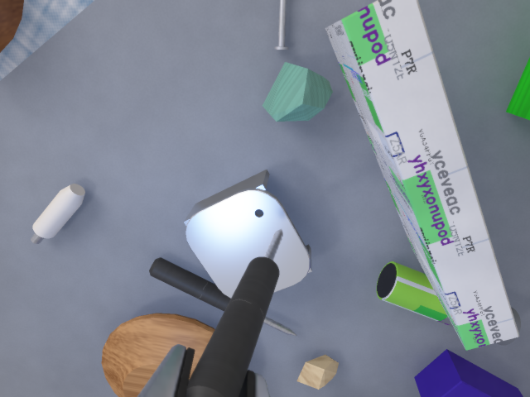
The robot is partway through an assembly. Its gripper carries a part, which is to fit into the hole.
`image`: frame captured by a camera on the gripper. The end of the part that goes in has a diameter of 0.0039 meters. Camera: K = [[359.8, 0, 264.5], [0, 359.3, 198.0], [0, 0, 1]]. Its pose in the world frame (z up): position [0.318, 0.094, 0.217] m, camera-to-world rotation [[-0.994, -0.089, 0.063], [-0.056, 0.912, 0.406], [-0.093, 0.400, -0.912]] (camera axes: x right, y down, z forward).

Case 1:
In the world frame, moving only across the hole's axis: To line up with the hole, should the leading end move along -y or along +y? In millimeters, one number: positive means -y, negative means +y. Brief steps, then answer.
Move right ≈ -11.1 mm, along [-1.00, 0.09, 0.00]
Move to the far side ≈ -3.2 mm, along [0.09, 1.00, 0.00]
y: -11.1 × 0.09 + -3.2 × 1.0 = -4.2 mm
Answer: 4.2
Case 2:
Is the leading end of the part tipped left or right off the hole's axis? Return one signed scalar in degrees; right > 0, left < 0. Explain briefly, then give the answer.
Leading end at [281, 229]
50 mm back along its center line: [254, 292]
If it were straight, that would be at [273, 304]
The difference has a component of 20.5 px left
At about 3.15 px/mm, that's 20.5 / 3.15 = 6.5 mm
Its rear end leans asin(6.5 / 50) = 7° that way, so its leading end points right
Answer: 7
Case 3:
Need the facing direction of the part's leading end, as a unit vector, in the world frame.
[-0.12, 0.07, -0.99]
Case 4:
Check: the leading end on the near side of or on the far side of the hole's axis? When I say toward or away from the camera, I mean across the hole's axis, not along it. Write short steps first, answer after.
Leading end at [281, 229], hole at [259, 213]
Gap along the axis ≈ 5.4 mm
Pushed straight in, it lands at [281, 223]
Its miss has a component of 6.1 px to the far side
Scale that way ≈ 1.95 px/mm
Offset = 6.1 / 1.95 = 3.1 mm
Answer: far side
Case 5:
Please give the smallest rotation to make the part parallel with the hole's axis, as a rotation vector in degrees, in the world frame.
[-4, -7, 0]
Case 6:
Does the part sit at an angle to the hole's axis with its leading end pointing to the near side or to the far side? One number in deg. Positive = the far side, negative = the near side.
3
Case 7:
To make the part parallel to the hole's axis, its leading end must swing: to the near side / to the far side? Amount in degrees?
3° to the near side
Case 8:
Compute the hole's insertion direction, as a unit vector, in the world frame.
[0.00, 0.00, -1.00]
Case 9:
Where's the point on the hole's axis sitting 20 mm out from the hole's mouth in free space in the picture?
[253, 234]
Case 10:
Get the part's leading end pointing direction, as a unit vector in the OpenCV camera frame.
[0.21, -0.32, 0.92]
